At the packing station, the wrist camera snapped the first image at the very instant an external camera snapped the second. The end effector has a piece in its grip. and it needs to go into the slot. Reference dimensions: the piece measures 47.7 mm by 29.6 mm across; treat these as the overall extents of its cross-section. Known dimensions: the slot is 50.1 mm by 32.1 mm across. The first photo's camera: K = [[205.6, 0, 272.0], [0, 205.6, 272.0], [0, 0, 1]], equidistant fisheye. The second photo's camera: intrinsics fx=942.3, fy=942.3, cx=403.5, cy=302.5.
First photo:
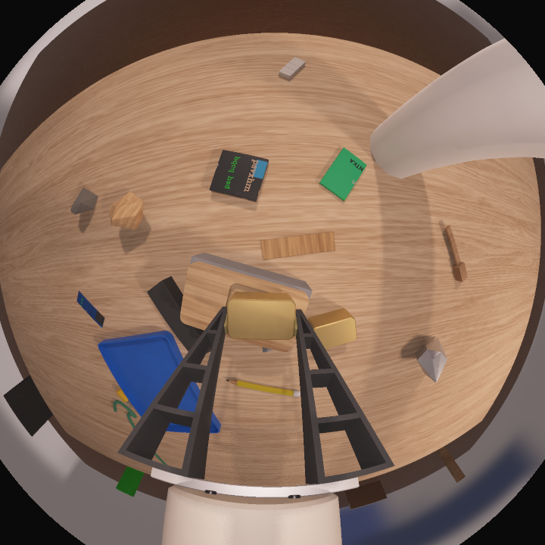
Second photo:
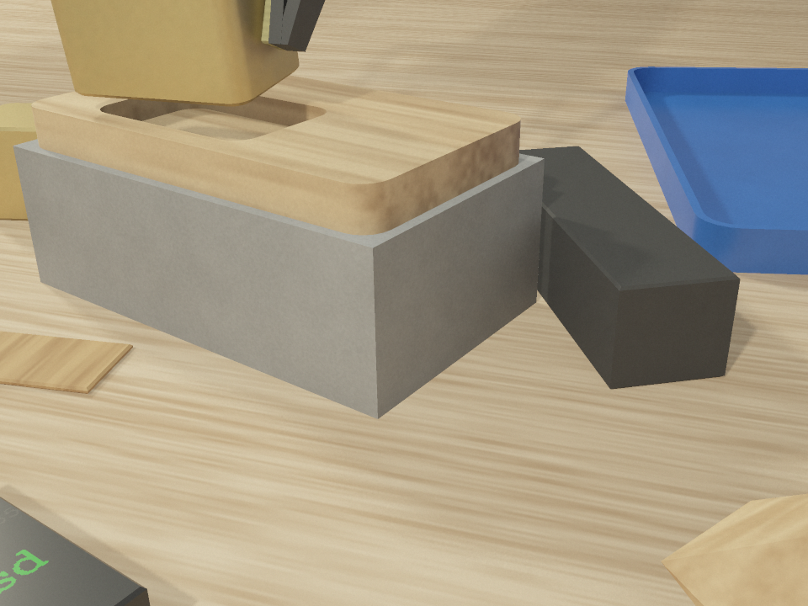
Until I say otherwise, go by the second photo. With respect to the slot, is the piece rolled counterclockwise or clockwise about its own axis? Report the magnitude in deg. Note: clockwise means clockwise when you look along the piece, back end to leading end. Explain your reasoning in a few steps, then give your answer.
Across its leading end, its midline runs from (109, 75) to (273, 86)
Matched to the slot, that would run from (126, 68) to (258, 94)
So it's rolled about 14° counterclockwise
Answer: Counterclockwise, 14°
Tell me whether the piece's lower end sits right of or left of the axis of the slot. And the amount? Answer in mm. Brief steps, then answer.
Leading end at (188, 80), slot at (212, 109)
Gap along the axis ≈ 6.5 mm
Pushed straight in, it lands at (191, 107)
Its miss has a component of 20.1 px left
Scale that way ≈ 4.28 px/mm
Offset = 20.1 / 4.28 = 4.7 mm
Answer: Left, 4.7 mm
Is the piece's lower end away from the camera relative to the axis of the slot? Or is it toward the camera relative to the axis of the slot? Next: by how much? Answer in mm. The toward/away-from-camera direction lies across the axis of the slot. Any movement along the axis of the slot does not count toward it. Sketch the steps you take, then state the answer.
The second photo: leading end at (188, 80), slot at (212, 109)
The first photo: leading end at (261, 309), slot at (255, 306)
Let g be the gap along the axis, d the offset away from the second photo's camera, and s the offset to the right in the second photo
s ≈ -4.7 mm
In the second photo it looks 7.0 mm out along the axis: 0.97 g + 0.25 d = 7.0
In the first photo it looks 5.6 mm across the axis (right is positive): 0.7 d - 0.72 s = 5.6
Solving: g = 6.4 mm, d = 3.2 mm
Answer: Away, 3.2 mm
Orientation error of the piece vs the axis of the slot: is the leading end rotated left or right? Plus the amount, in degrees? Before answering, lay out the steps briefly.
Leading end at (188, 80)
10 mm back along its center line: (180, 38)
If it were straight, that would be at (183, 37)
The difference has a component of 3.6 px left
At about 4.42 px/mm, that's 3.6 / 4.42 = 0.8 mm
Its back end leans asin(0.8 / 10) = 5° that way, so its leading end points right
Answer: Right, 5°
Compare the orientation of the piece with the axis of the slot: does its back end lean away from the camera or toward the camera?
Toward
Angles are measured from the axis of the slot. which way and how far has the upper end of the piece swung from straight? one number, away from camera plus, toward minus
-4°
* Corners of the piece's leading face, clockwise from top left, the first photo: (234, 292), (289, 294), (288, 325), (234, 324)
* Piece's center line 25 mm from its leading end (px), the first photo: (261, 318)
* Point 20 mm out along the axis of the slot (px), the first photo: (253, 315)
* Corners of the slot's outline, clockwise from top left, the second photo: (89, 109), (191, 83), (336, 110), (238, 143)
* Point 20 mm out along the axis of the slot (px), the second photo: (203, 23)
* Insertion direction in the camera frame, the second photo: [0.01, 0.90, 0.44]
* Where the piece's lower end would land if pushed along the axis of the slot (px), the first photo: (261, 307)
